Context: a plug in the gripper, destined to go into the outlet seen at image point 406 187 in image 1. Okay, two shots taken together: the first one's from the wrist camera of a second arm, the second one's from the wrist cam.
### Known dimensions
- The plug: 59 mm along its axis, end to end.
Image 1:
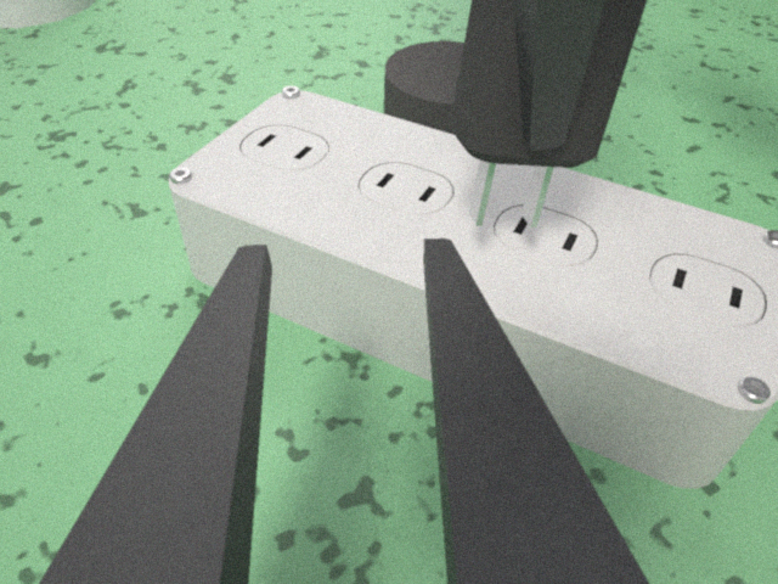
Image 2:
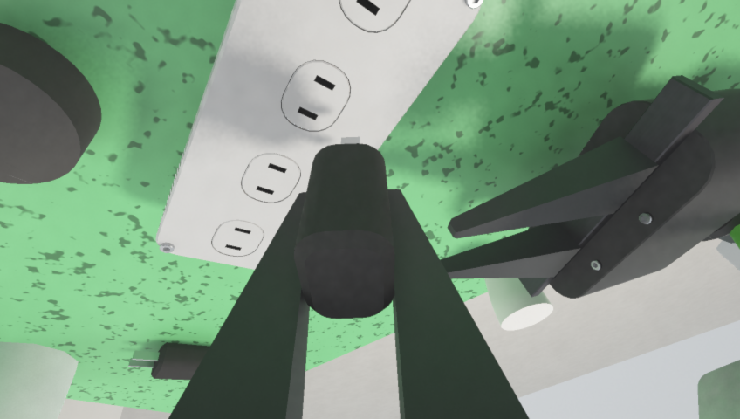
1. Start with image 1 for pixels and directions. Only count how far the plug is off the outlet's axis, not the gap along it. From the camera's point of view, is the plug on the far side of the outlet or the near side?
The near side

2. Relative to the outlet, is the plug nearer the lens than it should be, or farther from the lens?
Nearer

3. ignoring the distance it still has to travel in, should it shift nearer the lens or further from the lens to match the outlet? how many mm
further from the lens, 26.7 mm

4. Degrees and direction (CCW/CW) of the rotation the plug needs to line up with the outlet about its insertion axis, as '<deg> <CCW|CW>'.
35 CW

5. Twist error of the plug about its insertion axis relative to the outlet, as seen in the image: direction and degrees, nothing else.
counterclockwise 35°

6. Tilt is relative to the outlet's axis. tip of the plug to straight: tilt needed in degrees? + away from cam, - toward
+11°

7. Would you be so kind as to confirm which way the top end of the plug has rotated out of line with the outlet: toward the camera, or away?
Away

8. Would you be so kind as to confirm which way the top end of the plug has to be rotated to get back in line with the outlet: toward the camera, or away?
Toward

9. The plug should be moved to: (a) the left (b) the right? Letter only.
a

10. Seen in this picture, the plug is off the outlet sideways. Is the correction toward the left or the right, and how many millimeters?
Toward the left, 24.4 mm

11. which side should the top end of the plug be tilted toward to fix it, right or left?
left

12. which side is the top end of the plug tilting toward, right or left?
right
